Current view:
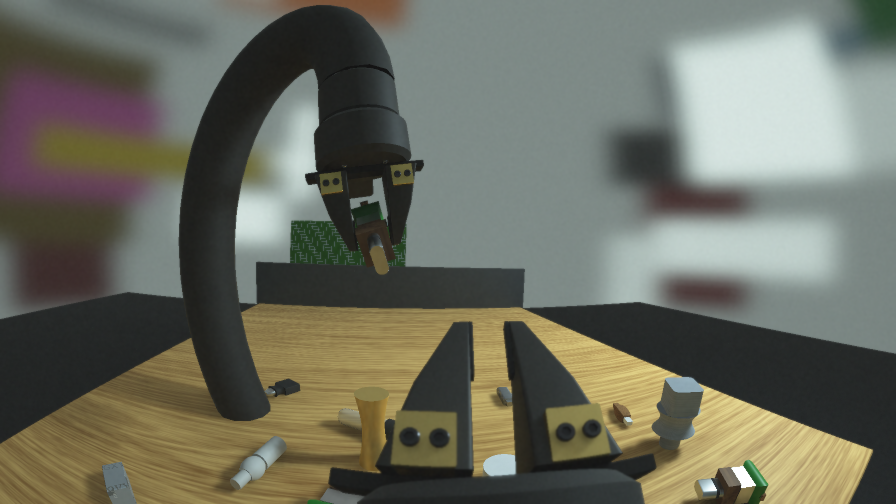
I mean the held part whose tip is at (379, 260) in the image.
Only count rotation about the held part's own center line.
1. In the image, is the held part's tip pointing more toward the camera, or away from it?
toward
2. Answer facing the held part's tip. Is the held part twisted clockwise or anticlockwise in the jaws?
anticlockwise
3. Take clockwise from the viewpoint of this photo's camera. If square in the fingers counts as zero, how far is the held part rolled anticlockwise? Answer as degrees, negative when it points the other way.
10
